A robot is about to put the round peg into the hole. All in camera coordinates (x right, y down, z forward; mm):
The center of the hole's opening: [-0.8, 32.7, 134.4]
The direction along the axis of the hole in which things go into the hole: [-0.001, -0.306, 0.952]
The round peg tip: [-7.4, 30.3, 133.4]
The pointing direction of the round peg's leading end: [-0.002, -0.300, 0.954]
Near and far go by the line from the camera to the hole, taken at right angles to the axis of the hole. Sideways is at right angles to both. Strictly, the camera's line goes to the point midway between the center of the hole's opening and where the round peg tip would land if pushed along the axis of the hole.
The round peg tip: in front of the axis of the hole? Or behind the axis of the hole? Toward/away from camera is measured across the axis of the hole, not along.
In front
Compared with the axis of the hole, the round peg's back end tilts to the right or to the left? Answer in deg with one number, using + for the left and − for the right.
0
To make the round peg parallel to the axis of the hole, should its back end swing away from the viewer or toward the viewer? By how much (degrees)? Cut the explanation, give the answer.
0 deg
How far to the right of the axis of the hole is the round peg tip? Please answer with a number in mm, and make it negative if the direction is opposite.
-6.7
